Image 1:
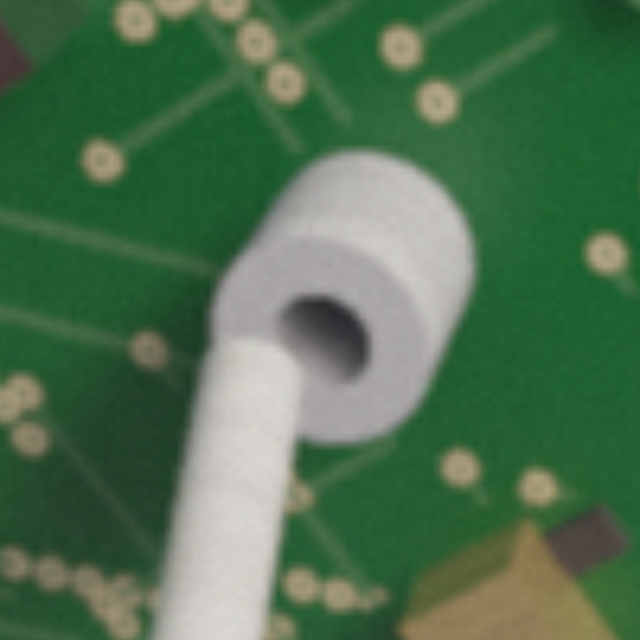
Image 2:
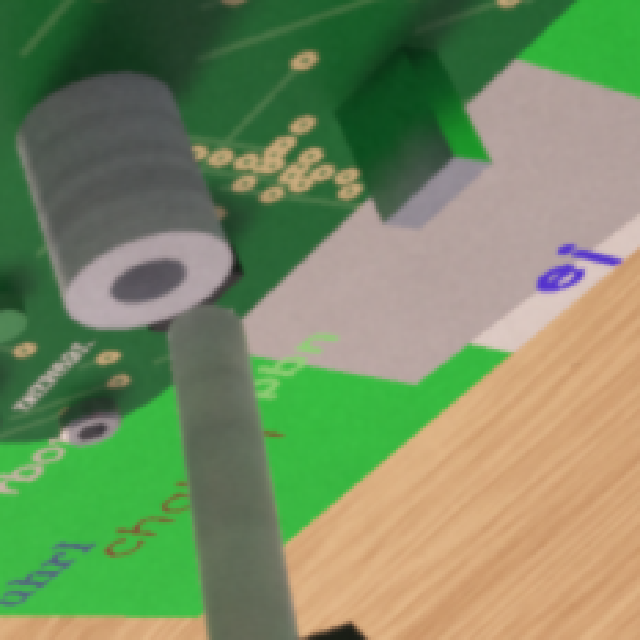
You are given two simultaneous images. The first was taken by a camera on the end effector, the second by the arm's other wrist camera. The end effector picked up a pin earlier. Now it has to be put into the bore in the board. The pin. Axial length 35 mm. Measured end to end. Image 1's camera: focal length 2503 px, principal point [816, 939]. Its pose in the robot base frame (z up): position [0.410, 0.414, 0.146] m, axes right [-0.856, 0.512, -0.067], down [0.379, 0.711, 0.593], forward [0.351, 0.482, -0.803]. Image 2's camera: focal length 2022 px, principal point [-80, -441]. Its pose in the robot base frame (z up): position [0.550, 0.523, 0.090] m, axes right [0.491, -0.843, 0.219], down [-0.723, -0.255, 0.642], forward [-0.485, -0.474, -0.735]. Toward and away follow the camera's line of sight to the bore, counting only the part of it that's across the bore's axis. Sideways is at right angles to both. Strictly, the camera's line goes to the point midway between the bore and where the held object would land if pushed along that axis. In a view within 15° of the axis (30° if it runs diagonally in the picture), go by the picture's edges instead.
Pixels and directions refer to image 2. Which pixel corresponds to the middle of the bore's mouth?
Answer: [149, 281]
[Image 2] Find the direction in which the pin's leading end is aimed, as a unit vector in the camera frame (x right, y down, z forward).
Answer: [0.01, -0.41, 0.91]
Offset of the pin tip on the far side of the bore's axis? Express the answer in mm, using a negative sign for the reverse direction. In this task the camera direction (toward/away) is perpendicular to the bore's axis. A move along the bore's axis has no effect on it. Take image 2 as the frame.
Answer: -0.4
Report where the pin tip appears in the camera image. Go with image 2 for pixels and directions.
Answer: [206, 334]
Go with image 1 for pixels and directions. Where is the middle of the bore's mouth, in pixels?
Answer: [322, 341]
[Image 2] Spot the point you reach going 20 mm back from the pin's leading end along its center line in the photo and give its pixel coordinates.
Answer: [251, 630]
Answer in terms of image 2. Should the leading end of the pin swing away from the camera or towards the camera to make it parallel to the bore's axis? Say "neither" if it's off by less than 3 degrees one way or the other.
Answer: towards
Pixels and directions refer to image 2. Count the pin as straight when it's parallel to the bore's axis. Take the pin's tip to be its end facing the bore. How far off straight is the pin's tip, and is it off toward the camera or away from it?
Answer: 20°, away from the camera
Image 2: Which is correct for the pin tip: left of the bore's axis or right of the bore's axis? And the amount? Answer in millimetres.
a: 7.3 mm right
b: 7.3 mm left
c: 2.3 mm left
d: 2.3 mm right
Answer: d
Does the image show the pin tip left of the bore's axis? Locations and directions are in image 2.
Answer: no
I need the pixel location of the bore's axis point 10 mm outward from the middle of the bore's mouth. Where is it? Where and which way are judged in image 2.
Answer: [200, 436]
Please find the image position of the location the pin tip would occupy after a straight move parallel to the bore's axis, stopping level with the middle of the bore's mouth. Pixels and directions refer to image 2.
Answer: [182, 266]
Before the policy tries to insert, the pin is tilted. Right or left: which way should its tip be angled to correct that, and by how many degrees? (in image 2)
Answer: Left, 8 degrees
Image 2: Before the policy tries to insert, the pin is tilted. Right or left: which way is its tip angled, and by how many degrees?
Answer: Right, 8 degrees
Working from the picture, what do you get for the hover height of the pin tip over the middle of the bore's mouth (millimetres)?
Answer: 4.6 mm
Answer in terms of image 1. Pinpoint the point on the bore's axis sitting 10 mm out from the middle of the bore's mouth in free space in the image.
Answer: [273, 428]
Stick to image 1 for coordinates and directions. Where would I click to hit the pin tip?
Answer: [252, 375]
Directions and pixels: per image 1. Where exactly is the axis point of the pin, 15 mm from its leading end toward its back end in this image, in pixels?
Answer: [209, 618]
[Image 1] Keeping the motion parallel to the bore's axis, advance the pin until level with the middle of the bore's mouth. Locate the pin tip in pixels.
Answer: [275, 337]
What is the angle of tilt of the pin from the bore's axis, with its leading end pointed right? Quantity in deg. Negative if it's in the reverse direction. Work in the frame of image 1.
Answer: -14
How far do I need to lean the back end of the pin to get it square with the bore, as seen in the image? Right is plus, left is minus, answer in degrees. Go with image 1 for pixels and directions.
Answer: -14°
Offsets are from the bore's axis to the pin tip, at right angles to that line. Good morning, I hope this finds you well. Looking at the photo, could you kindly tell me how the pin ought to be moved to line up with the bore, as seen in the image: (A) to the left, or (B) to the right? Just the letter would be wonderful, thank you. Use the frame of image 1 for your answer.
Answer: B
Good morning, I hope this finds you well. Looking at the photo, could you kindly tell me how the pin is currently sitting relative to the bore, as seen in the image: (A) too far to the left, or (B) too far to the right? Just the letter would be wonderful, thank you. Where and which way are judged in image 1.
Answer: A
